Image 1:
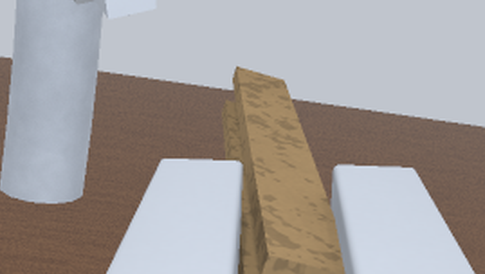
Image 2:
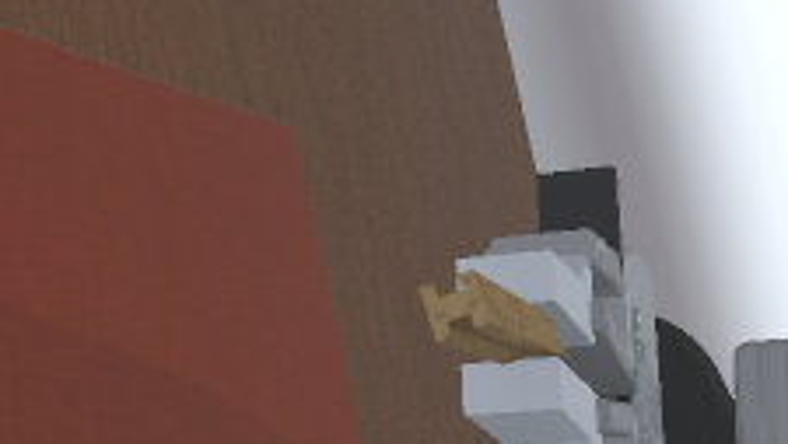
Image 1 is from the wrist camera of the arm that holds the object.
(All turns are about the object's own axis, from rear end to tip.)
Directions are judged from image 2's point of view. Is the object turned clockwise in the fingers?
no
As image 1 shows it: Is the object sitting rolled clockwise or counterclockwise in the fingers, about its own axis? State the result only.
clockwise
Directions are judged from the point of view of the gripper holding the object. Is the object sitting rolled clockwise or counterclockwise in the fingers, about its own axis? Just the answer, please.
clockwise
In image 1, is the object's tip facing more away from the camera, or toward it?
away
